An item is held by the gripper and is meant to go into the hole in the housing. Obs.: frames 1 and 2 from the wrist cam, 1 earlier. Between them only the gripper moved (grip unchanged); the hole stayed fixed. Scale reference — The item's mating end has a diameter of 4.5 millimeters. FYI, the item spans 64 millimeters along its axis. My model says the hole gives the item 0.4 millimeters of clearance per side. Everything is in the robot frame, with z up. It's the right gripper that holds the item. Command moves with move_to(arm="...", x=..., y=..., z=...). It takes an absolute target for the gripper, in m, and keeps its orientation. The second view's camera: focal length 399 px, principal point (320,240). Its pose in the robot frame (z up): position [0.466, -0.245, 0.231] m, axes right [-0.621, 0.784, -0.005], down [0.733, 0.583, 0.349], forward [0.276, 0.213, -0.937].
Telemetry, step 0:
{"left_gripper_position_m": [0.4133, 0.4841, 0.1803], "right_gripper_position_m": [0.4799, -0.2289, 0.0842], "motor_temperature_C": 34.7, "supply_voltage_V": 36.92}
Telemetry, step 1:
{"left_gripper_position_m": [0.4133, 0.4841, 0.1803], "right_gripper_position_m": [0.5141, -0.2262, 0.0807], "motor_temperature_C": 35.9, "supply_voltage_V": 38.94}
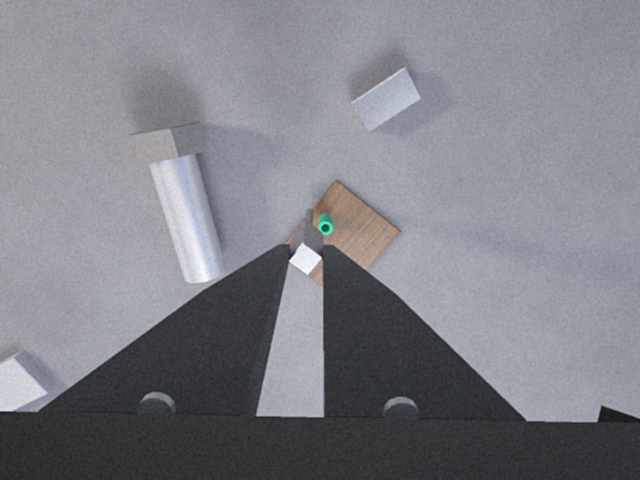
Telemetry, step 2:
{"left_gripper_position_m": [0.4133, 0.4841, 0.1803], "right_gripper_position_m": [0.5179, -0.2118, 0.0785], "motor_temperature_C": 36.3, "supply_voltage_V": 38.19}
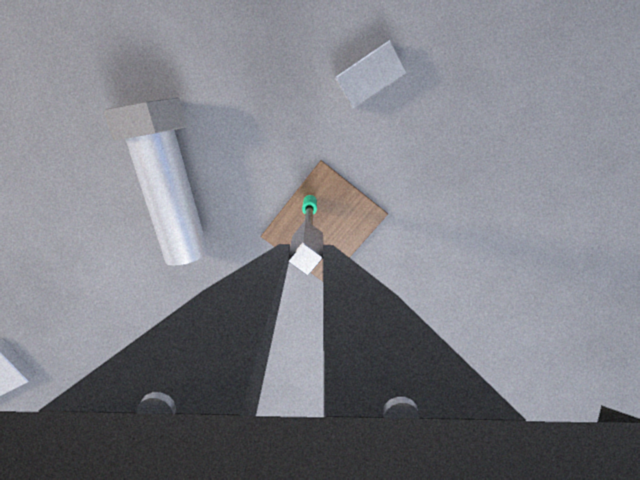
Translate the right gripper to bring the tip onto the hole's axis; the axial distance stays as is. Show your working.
Now at [0.5179, -0.2118, 0.0785]
Move by [0.0001, -0.0002, 0.0000]
x: 0.5179 + 0.0001 = 0.5180
y: -0.2118 - 0.0002 = -0.2120
z: 0.0785 + 0.0000 = 0.0785
So: move_to(arm="right", x=0.5180, y=-0.2120, z=0.0785)
